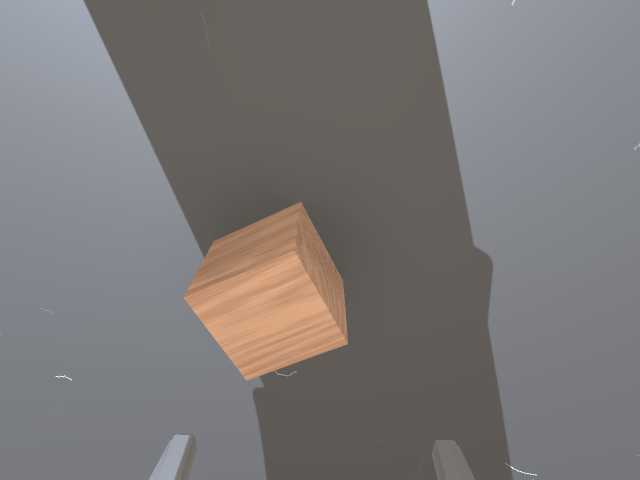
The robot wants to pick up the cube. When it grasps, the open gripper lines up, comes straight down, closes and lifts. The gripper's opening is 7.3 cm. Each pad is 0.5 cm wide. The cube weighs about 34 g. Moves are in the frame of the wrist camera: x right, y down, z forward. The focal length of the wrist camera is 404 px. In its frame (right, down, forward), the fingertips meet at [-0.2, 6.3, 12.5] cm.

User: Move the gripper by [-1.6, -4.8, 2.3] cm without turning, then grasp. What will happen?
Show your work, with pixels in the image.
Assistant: Open fingertips: [171, 278] and [371, 283]
Their height above the table: 1.7 cm
Way in: clear.
The fingers overlap it by 2.2 cm from their tips.
Width at the pads: 4.5 cm
Once gripped, the pads press on it about 25° from head-on.
Weight: about 34 g
Center of mass: [274, 287], 0.3 cm horizontally from the middle of where it's gripped
The pads can hold that.
Answer: It's held firmly, and lifts cleanly.

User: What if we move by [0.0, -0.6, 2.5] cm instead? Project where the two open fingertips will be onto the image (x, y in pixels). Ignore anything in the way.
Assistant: [217, 390] and [413, 395]

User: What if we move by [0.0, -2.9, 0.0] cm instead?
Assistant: [196, 347] and [432, 352]

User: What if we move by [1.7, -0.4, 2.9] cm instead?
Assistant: [265, 393] and [457, 398]

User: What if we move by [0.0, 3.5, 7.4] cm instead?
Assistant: [242, 438] and [390, 441]

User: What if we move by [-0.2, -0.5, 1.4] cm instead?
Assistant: [202, 408] and [414, 412]

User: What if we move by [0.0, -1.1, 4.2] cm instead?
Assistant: [227, 364] and [404, 368]
